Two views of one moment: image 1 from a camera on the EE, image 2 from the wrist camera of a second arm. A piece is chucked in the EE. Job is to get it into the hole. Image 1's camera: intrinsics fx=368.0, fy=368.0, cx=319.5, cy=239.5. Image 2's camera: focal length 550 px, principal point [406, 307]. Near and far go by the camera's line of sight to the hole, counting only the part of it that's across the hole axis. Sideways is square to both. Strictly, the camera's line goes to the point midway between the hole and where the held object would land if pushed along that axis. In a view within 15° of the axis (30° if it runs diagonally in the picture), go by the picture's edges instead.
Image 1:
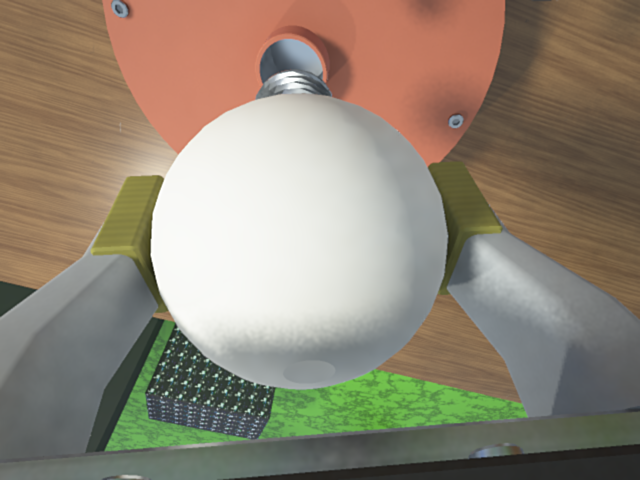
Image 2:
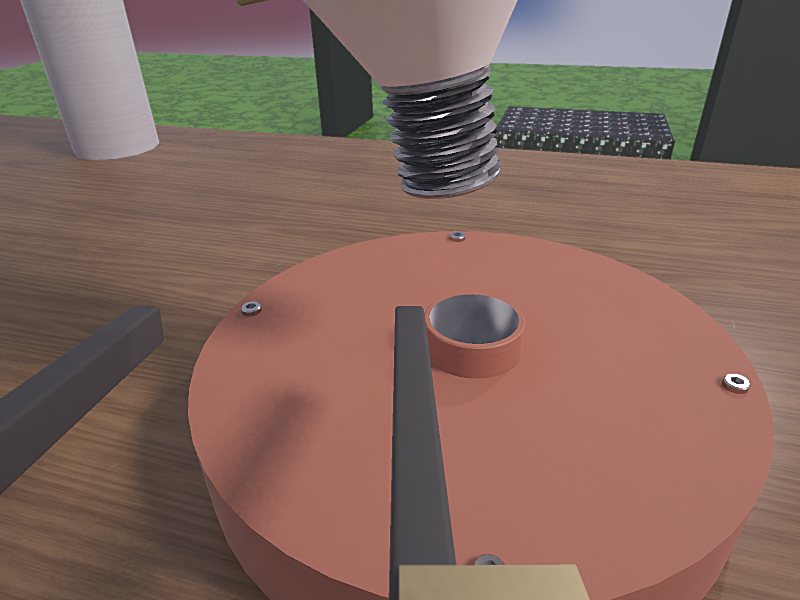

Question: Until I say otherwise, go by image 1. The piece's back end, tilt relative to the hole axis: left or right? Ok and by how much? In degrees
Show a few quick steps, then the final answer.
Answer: Leading end at [294, 108]
50 mm back along its center line: [300, 211]
If it were straight, that would be at [262, 209]
The difference has a component of 36.1 px right
At about 4.44 px/mm, that's 36.1 / 4.44 = 8.1 mm
Its back end leans asin(8.1 / 50) = 9° that way, so its leading end points left
So: right, 9°
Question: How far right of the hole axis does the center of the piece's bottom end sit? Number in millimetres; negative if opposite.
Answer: +5.5
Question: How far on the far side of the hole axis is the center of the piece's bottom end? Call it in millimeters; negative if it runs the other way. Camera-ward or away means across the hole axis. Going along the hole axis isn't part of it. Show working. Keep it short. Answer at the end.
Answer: Image 1: leading end at [294, 108], hole at [291, 74]
Image 2: leading end at [450, 180], hole at [474, 317]
Let g be the gap along the axis, d the offset away from image 1's camera, and s the offset to the right in image 1
s ≈ 5.5 mm
In image 1 it looks 8.8 mm out along the axis: 0.39 g + 0.92 d - 0.04 s = 8.8
In image 2 it looks 34.0 mm out along the axis: 0.83 g + 0.54 d + 0.14 s = 34.0
Solving: g = 46.5 mm, d = -9.9 mm
So: -9.9
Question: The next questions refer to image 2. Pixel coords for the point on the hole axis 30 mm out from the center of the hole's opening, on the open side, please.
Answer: [479, 227]
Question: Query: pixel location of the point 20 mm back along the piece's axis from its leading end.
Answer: [437, 97]
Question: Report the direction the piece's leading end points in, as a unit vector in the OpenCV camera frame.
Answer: [0.19, 0.83, 0.52]
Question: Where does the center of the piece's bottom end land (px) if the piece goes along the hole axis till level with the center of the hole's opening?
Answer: [446, 330]
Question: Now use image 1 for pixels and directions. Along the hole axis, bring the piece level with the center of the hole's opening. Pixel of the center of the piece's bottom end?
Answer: [311, 57]
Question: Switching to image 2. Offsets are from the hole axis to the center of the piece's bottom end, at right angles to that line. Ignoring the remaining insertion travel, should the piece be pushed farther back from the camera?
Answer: Yes.
